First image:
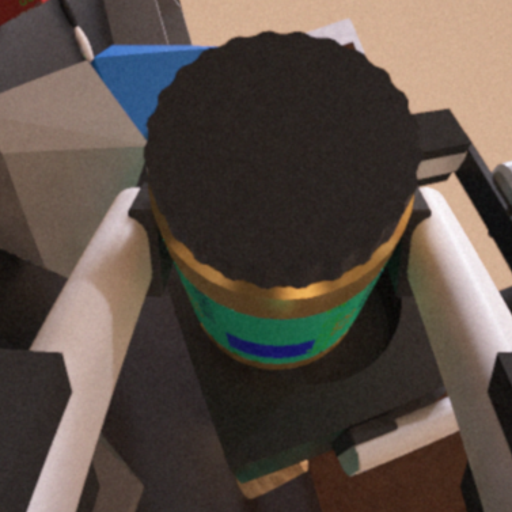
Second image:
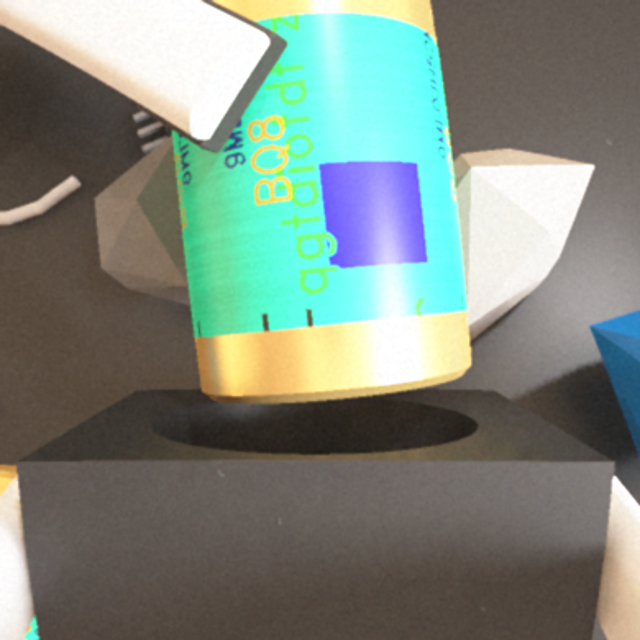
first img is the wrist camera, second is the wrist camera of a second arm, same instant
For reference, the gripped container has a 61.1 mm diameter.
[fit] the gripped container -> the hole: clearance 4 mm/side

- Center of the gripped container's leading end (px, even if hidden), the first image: (276, 288)
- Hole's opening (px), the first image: (311, 295)
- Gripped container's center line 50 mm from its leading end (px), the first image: (278, 237)
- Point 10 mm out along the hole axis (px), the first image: (313, 284)
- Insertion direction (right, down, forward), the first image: [0.00, 0.47, 0.88]
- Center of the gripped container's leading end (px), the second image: (337, 382)
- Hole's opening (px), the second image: (314, 419)
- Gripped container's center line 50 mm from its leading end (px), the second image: (313, 166)
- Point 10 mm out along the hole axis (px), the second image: (314, 372)
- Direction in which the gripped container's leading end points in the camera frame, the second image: [0.10, 0.96, 0.25]
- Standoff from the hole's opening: 6.3 mm
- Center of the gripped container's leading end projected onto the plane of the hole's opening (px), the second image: (336, 409)
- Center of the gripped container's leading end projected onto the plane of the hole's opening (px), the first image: (276, 294)
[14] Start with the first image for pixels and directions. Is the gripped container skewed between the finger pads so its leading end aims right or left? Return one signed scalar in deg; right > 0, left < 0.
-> -1
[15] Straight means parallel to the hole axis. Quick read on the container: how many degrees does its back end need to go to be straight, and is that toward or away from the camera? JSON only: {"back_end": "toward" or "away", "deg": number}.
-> {"back_end": "away", "deg": 6}
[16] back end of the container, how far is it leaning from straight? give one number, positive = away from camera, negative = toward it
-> -6°
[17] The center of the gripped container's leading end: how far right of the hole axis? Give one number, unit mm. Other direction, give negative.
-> -13.4
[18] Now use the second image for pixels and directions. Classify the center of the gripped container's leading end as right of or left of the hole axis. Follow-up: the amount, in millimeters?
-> Right, 4.9 mm
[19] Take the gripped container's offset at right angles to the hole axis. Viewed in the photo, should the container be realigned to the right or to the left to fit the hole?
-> Left
